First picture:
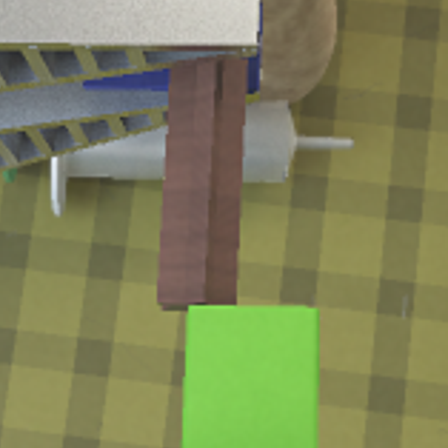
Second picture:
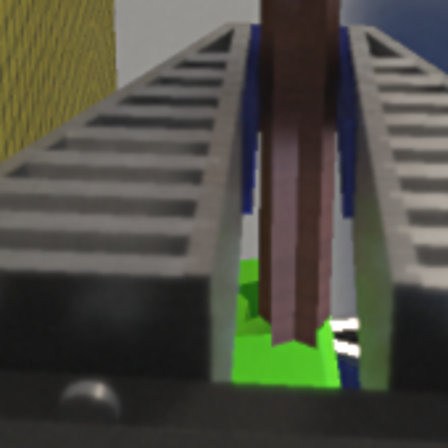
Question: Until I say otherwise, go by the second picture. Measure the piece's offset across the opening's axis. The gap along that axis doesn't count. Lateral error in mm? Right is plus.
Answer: 3 mm

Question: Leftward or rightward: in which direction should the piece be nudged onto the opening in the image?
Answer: Leftward

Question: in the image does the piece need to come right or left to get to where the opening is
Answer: left

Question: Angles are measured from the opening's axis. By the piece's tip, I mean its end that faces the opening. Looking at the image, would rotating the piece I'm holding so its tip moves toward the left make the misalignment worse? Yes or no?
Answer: Yes

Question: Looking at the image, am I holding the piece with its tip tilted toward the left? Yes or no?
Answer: Yes

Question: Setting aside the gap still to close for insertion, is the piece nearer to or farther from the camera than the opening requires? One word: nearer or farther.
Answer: nearer
